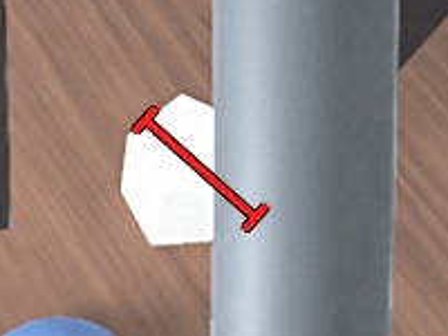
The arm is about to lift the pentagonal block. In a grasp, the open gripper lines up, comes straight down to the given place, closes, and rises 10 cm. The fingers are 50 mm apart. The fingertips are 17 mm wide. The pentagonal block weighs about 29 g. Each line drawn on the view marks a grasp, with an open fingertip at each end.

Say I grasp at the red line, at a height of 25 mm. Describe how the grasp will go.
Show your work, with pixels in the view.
Open fingertips: [145, 119] and [255, 217]
Way in: clear.
The fingers overlap it by 9 mm from their tips.
Width at the pads: 35 mm
Once gripped, the pads press on it head-on.
Weight: about 29 g
Center of mass: [185, 174], 2 mm horizontally from the middle of where it's gripped
The pads can hold that.
Answer: It's held firmly, and lifts cleanly.
